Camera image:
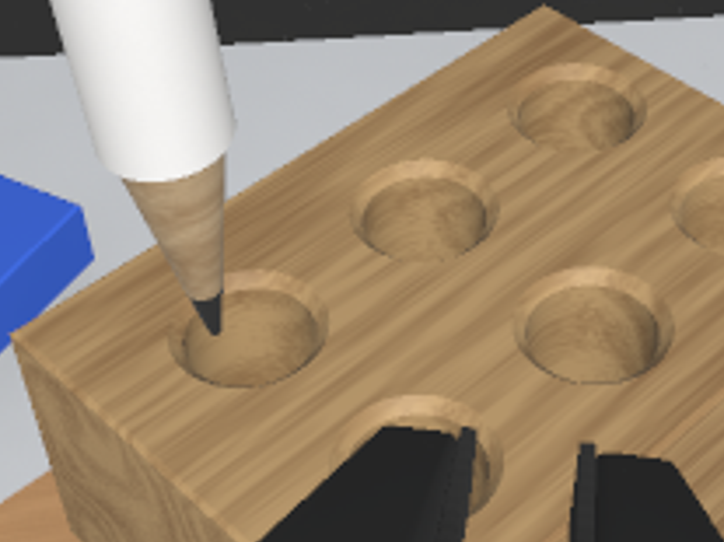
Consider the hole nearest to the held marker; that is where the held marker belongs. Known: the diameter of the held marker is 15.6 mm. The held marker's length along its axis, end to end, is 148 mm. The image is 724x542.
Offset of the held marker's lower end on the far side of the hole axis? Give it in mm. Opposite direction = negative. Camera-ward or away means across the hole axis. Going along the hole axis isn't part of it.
-8.2
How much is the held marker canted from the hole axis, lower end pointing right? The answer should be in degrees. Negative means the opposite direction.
+3
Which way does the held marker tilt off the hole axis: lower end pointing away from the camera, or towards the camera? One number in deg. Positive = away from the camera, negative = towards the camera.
+1
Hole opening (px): [248, 327]
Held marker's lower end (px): [215, 331]
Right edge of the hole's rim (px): [315, 315]
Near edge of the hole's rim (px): [257, 376]
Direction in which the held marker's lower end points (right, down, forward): [0.05, 0.69, 0.72]
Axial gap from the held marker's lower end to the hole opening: 8.8 mm
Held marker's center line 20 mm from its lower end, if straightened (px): [193, 213]
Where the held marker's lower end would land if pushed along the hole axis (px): [223, 377]
